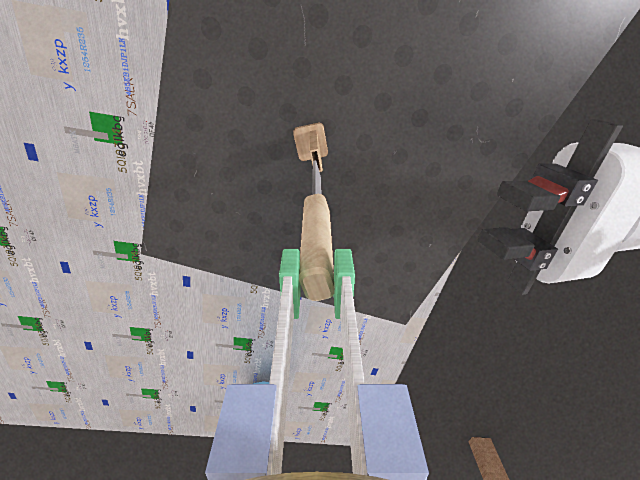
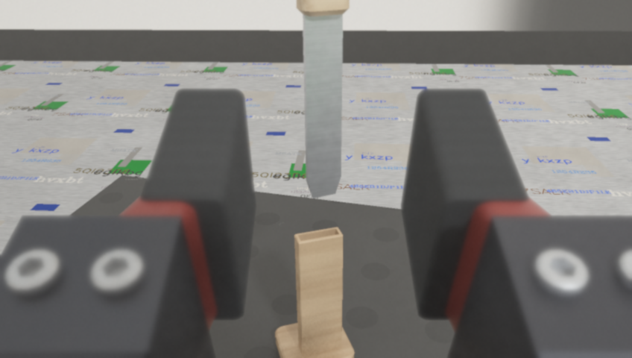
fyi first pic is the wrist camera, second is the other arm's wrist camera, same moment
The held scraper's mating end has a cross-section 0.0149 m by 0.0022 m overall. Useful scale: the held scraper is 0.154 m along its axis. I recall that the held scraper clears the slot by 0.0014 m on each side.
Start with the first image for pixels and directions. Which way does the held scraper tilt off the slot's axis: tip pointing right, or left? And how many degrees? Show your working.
Tip at (317, 166)
50 mm back along its center line: (317, 190)
If it were straight, that would be at (318, 191)
The difference has a component of 1.9 px left
At about 1.44 px/mm, that's 1.9 / 1.44 = 1.3 mm
Its rear end leans asin(1.3 / 50) = 1° that way, so its tip points right
So: 1 deg right
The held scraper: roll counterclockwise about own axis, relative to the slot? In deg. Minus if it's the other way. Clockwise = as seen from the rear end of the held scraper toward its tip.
+5
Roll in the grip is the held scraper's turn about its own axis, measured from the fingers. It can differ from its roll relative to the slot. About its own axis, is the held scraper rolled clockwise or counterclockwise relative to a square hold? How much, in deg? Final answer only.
16 deg counterclockwise
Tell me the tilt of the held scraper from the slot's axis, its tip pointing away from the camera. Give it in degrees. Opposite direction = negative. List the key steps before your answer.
If it were straight, the held scraper would be seen about 20° from end-on
It's seen about 19° from end-on
Its rear end leans 20 - 19 = 1° towards the camera, so its tip points away from the camera
So: +1
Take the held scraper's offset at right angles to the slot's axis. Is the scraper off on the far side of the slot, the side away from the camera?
No
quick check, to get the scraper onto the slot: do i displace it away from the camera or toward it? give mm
away from the camera, 2.3 mm
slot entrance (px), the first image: (316, 161)
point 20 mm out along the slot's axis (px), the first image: (316, 169)
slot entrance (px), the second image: (318, 234)
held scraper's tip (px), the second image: (323, 195)
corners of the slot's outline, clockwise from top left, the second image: (297, 235), (335, 228), (339, 234), (300, 241)
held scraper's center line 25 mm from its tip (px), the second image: (323, 140)
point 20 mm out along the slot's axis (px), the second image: (318, 194)
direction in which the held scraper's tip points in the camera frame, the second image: [0.01, 0.90, 0.43]
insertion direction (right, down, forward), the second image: [0.01, 0.89, 0.45]
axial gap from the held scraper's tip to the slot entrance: 19.4 mm
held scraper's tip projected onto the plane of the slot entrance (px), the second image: (324, 234)
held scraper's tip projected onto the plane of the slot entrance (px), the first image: (316, 158)
